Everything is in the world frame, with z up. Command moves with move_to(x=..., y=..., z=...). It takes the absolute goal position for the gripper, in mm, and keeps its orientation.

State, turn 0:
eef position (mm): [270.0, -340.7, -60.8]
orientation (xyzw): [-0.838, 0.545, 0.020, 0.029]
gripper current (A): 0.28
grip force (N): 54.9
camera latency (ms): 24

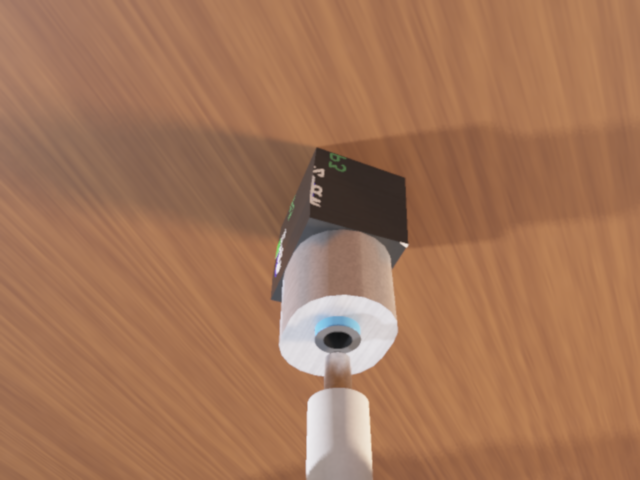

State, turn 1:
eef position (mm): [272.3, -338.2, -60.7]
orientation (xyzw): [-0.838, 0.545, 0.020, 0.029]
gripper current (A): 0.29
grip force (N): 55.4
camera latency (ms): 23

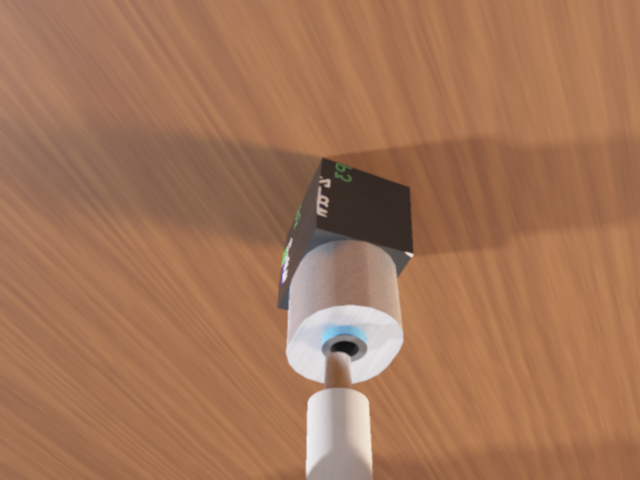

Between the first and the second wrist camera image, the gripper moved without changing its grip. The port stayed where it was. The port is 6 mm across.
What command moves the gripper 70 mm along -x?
move_to(x=202.3, y=-338.2, z=-60.7)
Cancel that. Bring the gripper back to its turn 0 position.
move_to(x=270.0, y=-340.7, z=-60.8)
